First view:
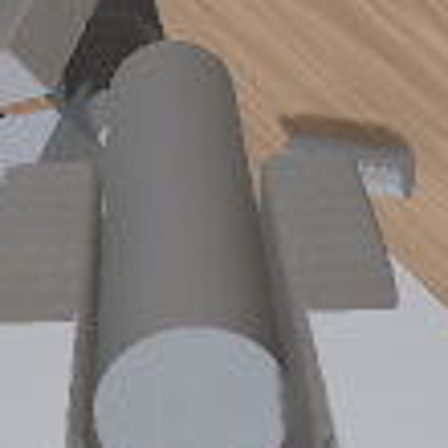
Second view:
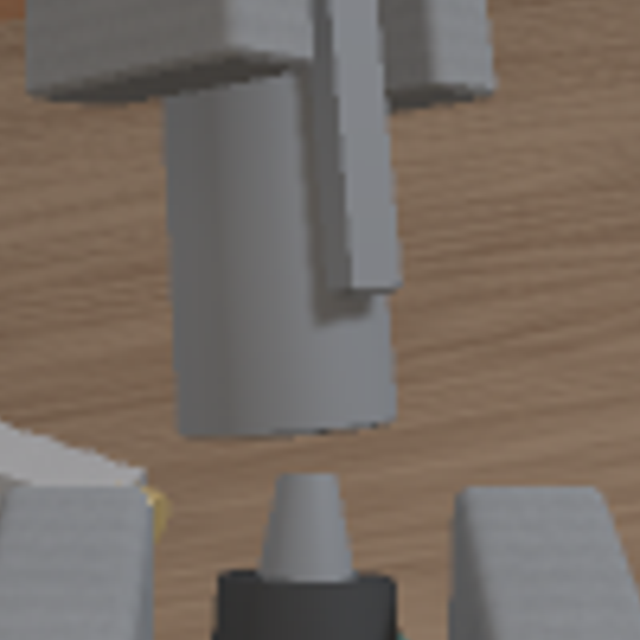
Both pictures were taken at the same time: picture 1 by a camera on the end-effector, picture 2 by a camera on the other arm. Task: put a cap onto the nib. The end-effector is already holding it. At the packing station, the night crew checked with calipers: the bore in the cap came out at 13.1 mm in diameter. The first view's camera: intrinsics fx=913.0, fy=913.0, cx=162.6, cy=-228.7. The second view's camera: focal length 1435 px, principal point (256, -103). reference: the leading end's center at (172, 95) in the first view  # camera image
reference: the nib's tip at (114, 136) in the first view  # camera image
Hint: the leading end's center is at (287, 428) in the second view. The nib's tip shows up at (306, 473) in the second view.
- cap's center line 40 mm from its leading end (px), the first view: (192, 393)
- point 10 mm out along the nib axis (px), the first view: (121, 192)
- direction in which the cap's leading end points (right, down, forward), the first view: [-0.03, -0.23, 0.97]
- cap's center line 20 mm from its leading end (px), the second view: (268, 134)
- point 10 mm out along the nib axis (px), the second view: (308, 304)
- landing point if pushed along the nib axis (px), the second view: (287, 468)
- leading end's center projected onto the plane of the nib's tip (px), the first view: (169, 83)

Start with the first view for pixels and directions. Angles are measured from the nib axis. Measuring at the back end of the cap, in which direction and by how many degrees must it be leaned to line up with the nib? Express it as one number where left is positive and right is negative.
-6°

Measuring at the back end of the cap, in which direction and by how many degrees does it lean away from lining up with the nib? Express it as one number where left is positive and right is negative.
+6°

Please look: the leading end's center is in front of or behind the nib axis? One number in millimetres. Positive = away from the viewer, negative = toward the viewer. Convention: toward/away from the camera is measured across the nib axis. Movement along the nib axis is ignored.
-5.7

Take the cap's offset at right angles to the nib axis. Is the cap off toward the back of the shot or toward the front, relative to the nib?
Toward the front

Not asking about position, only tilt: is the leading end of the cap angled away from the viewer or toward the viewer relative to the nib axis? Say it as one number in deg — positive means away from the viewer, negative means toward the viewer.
2

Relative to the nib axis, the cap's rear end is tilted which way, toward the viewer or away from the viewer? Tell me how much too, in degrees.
toward, 2°

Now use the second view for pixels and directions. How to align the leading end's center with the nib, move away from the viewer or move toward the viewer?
toward

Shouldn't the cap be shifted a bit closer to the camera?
Yes
